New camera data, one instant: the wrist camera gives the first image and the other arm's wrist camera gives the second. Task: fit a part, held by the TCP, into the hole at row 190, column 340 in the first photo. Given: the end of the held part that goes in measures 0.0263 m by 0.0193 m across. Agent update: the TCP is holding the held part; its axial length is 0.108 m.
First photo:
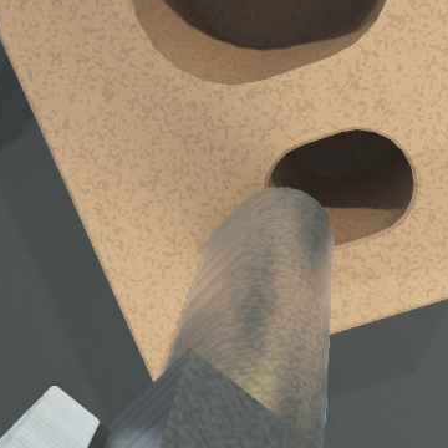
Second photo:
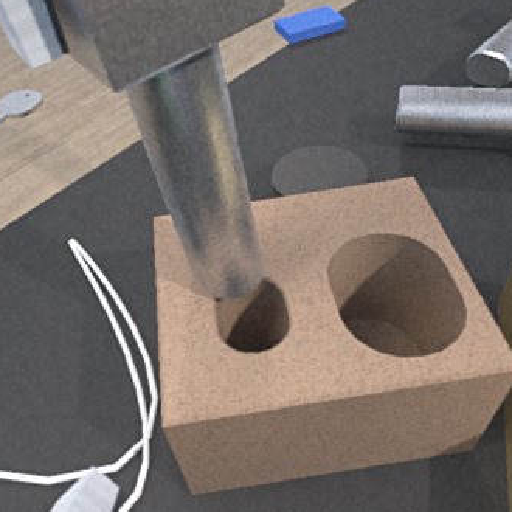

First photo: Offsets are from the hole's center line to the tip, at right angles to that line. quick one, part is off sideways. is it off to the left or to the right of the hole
to the left

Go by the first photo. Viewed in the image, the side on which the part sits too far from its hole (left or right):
Left

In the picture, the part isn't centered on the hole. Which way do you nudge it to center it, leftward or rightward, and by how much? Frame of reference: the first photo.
Rightward, 10.7 mm

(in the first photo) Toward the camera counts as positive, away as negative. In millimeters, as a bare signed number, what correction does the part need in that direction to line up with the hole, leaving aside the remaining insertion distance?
12.6

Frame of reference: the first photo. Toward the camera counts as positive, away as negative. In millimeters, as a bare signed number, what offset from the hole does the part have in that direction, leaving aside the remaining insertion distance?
-12.6

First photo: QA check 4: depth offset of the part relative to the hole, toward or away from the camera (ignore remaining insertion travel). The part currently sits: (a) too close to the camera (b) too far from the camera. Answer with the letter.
b

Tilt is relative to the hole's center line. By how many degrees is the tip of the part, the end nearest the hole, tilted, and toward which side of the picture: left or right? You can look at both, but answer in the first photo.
3° to the left

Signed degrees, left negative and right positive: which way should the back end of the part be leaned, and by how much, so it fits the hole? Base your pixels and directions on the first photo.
-3°

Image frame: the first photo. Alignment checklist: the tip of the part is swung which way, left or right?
left

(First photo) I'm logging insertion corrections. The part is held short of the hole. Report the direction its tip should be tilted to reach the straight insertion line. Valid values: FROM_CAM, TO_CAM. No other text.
FROM_CAM

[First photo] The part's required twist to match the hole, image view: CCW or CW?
CW

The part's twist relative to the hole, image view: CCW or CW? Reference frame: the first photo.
CCW
